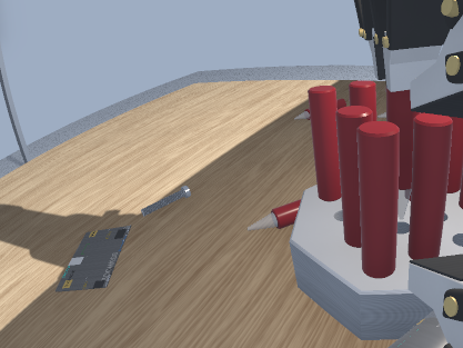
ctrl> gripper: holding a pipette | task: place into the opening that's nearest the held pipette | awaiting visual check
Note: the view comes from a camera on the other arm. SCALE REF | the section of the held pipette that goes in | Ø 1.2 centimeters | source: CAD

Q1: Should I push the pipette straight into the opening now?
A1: Yes. It's lined up and straight, so guide it straight in.
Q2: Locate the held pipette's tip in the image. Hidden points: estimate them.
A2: (401, 218)
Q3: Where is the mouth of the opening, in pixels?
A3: (400, 227)
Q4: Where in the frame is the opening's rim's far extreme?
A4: (401, 221)
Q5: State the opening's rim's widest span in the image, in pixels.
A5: 21 px
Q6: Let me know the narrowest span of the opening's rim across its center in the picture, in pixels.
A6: 12 px
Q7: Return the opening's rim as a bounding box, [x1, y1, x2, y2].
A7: [390, 221, 411, 233]
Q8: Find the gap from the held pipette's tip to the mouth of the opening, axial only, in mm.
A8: 6.5 mm
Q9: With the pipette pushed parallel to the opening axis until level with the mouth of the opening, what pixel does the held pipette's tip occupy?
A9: (400, 227)
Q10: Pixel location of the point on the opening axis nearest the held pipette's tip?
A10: (401, 218)
